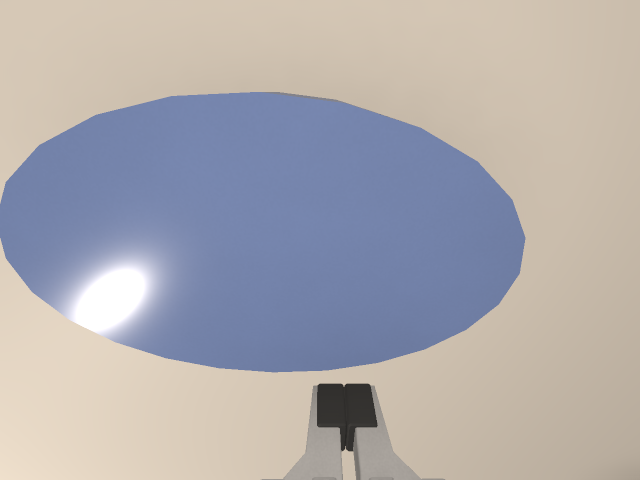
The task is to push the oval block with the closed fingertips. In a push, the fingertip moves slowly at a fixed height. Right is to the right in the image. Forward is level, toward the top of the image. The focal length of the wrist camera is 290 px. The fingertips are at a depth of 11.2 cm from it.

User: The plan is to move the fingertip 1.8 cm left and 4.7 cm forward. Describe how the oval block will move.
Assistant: It slides along with almost no turn.

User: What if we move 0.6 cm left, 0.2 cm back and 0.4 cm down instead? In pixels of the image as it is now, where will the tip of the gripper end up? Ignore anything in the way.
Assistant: (326, 391)

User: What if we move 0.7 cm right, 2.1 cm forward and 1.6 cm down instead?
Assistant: (360, 325)

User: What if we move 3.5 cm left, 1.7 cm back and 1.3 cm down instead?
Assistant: (261, 395)
